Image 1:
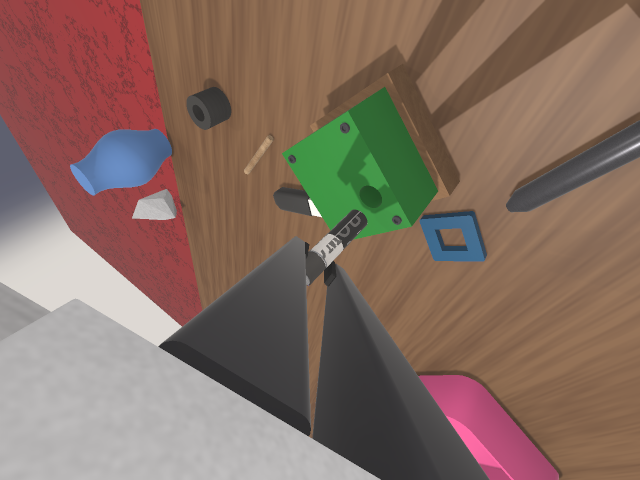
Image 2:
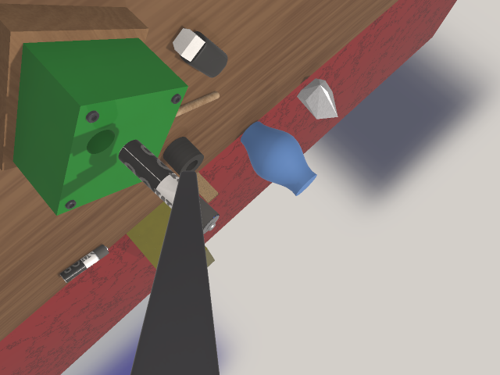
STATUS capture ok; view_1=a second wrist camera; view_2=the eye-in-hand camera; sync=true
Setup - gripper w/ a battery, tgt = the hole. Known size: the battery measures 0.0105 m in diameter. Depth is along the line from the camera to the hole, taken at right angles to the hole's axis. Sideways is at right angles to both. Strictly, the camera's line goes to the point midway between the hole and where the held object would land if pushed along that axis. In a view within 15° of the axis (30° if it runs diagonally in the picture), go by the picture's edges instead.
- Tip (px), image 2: [128, 149]
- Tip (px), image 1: [358, 218]
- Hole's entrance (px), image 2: [101, 142]
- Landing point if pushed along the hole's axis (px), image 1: [369, 206]
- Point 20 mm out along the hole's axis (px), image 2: [132, 176]
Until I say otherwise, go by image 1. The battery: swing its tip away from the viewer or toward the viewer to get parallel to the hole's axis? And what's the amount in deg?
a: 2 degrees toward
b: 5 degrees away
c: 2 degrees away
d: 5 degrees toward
b
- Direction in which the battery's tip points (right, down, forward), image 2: [-0.74, -0.65, 0.18]
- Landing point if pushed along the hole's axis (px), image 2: [111, 131]
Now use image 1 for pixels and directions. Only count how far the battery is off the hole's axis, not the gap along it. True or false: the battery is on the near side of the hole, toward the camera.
False
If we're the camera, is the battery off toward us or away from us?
away from us
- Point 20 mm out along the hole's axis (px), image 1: [349, 218]
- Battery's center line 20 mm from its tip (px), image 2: [164, 183]
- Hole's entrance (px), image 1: [370, 197]
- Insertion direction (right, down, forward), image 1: [0.57, -0.57, 0.59]
